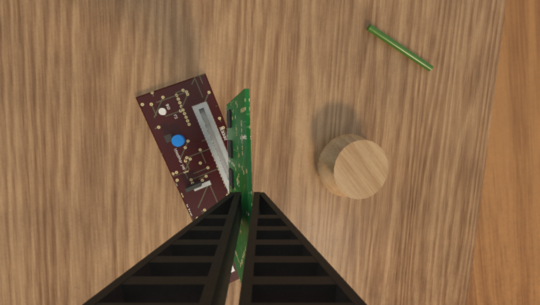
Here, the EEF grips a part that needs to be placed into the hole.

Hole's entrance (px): (227, 171)
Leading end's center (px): (230, 180)
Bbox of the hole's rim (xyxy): [198, 108, 253, 229]
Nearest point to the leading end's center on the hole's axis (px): (229, 178)
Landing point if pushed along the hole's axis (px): (228, 173)

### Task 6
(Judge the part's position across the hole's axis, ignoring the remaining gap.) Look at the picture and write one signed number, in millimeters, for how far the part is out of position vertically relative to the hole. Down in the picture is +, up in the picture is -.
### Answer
+1 mm

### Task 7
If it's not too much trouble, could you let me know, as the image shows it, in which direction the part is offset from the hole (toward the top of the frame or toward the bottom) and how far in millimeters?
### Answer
Toward the bottom of the frame, 1 mm

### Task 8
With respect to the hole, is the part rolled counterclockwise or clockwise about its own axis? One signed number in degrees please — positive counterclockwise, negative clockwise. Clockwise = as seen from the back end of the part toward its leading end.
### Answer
-20

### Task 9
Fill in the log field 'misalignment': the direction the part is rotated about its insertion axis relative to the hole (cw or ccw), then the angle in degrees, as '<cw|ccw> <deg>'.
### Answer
cw 20

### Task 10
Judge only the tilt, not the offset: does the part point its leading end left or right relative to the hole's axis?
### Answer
Left

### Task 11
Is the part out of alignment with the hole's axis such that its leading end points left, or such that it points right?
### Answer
Left
